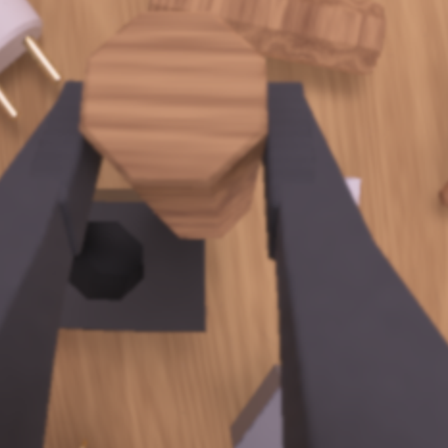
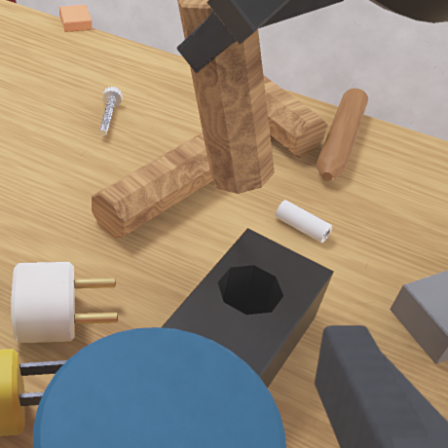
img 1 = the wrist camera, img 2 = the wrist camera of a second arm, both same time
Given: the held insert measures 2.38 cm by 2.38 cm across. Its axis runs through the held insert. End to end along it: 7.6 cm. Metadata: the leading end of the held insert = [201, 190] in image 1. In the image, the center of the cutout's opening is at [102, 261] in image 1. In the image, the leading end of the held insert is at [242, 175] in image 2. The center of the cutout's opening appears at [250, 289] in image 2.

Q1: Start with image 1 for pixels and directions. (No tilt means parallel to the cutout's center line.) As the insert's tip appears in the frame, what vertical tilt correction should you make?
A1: Tip tilted up
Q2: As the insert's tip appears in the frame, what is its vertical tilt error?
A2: Tip tilted down
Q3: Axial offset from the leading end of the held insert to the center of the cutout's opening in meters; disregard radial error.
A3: 0.026 m
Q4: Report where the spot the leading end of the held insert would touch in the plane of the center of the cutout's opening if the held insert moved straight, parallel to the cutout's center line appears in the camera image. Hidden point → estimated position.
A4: [199, 179]
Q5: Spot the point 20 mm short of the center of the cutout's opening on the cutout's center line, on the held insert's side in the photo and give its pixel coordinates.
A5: [91, 278]
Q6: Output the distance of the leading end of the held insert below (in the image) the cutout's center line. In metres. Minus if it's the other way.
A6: -0.025
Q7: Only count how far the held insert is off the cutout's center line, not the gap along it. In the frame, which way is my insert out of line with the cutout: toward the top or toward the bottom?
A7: top
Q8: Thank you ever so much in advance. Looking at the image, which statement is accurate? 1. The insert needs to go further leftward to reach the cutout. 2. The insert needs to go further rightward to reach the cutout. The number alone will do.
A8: 1
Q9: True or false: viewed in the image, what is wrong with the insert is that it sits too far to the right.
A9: True
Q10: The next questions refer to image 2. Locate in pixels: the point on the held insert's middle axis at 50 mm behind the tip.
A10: [224, 61]
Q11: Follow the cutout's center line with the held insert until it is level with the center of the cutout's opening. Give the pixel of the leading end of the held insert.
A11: [232, 221]
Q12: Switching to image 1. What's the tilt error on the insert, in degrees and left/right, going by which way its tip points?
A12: 3.8° right
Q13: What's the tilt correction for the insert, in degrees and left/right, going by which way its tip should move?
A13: 3.8° left
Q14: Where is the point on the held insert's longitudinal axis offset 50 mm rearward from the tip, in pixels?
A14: [186, 141]
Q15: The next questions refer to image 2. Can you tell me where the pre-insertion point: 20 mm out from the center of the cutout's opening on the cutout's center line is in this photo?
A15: [259, 255]
